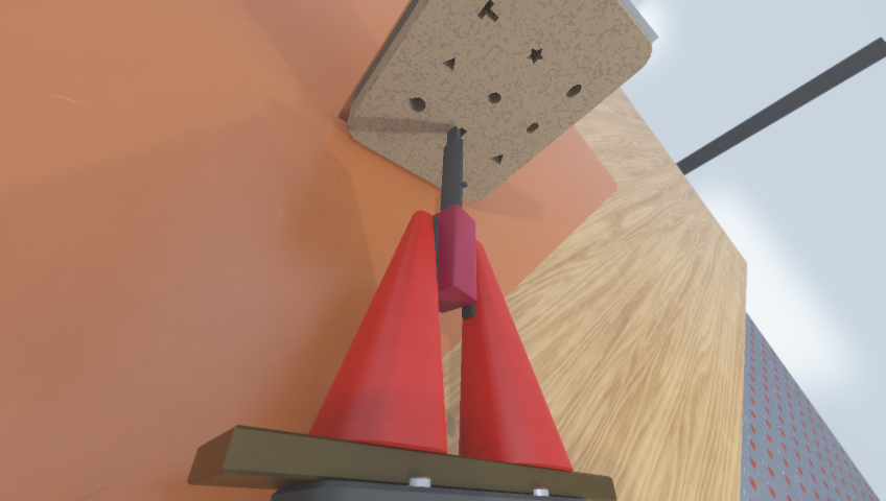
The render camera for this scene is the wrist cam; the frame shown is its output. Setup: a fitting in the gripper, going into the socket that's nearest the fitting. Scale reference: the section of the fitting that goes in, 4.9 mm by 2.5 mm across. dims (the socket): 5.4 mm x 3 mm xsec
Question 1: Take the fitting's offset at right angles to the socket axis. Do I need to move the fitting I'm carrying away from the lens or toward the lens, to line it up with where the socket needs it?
I need to move it away from the lens.

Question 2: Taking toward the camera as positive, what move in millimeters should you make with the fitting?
-2.9 mm

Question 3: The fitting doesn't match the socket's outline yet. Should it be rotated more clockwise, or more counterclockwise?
It should be rotated more counterclockwise.

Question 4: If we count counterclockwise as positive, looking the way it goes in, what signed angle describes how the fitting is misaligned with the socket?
-15°

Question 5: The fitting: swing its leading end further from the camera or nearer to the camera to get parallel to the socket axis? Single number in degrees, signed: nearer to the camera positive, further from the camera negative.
-1

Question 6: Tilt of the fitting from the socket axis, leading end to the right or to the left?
right

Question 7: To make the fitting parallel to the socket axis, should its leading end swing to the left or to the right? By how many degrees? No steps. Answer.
left, 2 degrees

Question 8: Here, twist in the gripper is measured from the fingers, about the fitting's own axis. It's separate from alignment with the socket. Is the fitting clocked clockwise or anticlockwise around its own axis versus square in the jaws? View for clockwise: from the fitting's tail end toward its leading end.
clockwise
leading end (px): (453, 128)
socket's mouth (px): (460, 134)
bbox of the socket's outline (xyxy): [453, 127, 467, 140]
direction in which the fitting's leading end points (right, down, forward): [0.04, -0.81, 0.58]
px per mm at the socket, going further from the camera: 2.0
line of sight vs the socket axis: 36 degrees
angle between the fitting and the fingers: 3 degrees

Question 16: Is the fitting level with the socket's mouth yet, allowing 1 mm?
yes
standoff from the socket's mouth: 0.0002 m
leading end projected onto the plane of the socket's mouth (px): (453, 128)
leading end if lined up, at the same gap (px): (460, 134)
